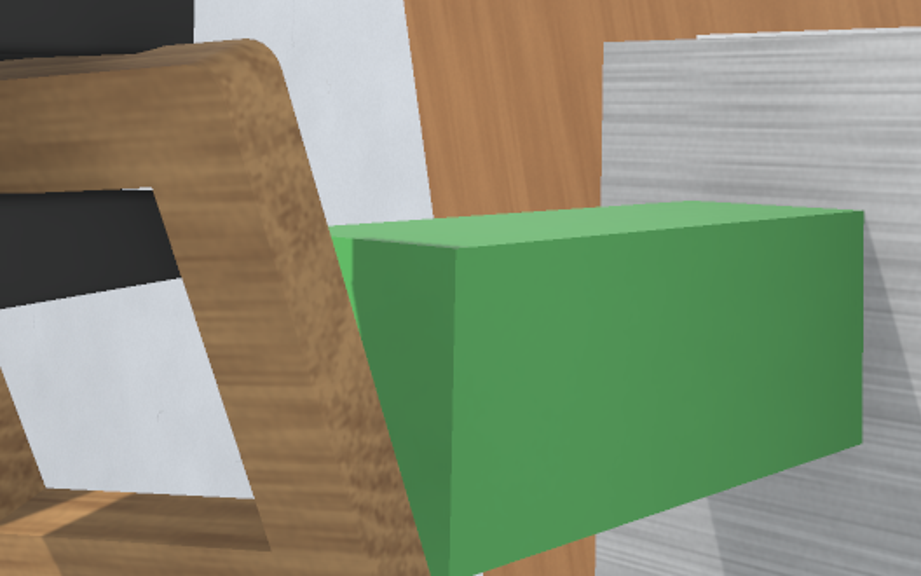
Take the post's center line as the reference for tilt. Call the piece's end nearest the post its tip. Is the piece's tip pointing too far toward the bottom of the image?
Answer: No

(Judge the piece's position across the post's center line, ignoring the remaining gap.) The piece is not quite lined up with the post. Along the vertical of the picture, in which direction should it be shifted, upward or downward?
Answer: Downward

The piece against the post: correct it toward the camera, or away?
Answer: away

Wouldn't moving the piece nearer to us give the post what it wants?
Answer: No

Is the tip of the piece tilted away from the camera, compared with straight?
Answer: Yes

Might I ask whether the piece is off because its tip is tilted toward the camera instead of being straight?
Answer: No
